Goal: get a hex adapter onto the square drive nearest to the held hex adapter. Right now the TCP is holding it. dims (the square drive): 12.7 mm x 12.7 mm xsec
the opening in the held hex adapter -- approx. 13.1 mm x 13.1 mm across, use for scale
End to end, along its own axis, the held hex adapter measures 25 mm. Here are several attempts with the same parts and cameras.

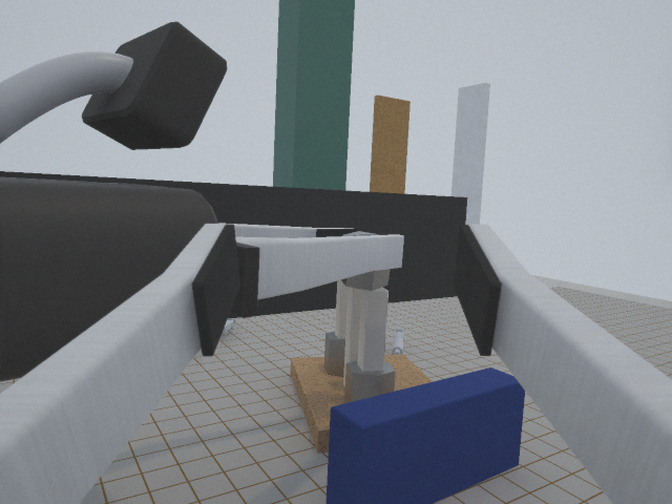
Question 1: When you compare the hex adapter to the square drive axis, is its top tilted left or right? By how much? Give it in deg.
Right, 4 degrees
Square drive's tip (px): (374, 288)
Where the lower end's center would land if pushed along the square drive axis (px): (362, 287)
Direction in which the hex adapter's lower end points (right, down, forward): [-0.12, 0.94, 0.32]

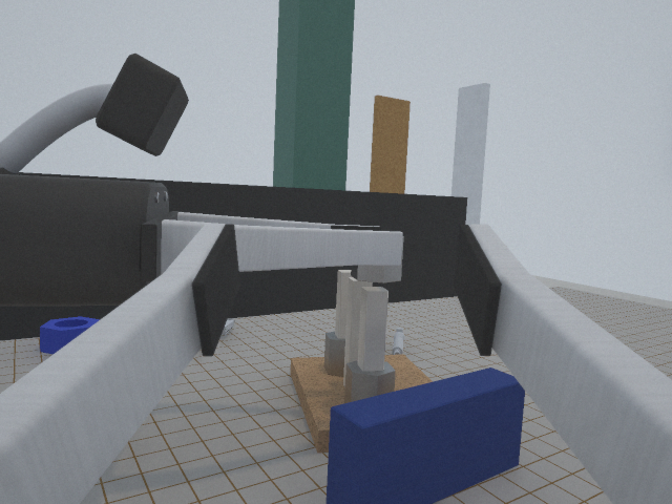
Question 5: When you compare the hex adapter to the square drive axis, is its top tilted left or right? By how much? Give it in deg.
0 degrees
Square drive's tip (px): (374, 288)
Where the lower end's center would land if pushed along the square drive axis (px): (374, 288)
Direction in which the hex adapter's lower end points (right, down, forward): [-0.05, 0.99, 0.10]

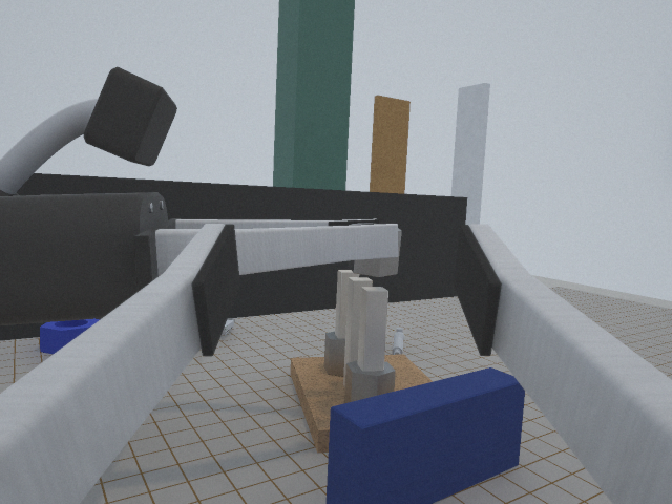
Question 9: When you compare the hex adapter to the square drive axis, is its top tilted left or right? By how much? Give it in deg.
Right, 2 degrees
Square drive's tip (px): (374, 288)
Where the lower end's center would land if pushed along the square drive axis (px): (371, 288)
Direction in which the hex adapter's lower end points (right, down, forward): [-0.08, 0.97, 0.21]

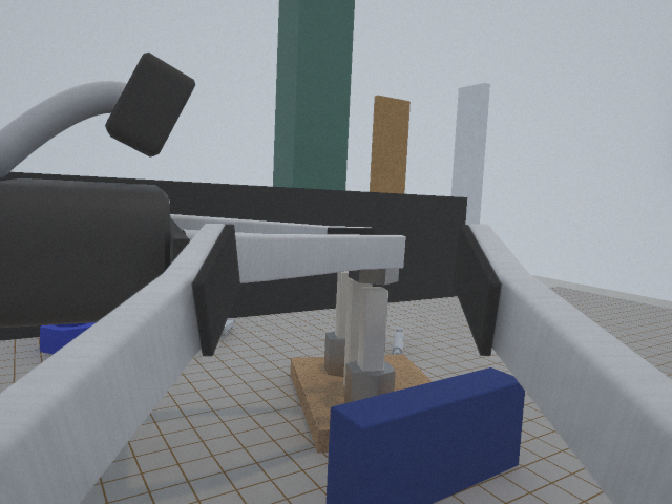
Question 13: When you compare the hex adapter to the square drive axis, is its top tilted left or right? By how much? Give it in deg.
Right, 1 degree
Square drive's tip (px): (374, 288)
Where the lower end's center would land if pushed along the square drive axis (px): (372, 286)
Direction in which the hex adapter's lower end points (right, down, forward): [-0.06, 0.99, 0.13]

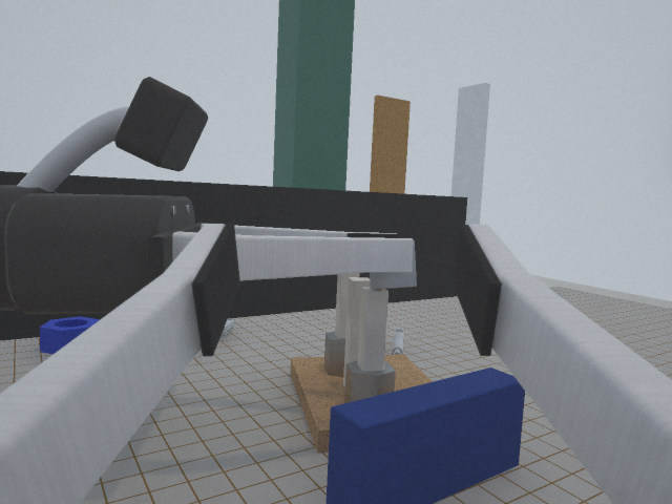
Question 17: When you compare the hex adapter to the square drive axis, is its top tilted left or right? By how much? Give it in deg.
Left, 6 degrees
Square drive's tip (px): (374, 288)
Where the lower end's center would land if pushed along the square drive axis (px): (393, 290)
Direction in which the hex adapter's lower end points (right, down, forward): [0.05, 1.00, -0.03]

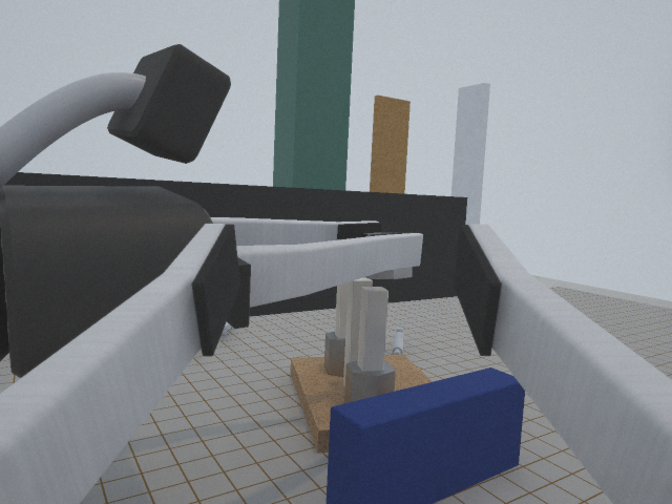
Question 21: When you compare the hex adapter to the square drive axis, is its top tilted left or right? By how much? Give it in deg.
Left, 4 degrees
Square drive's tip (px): (374, 288)
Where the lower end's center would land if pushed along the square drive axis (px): (386, 289)
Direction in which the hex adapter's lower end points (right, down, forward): [0.02, 1.00, 0.04]
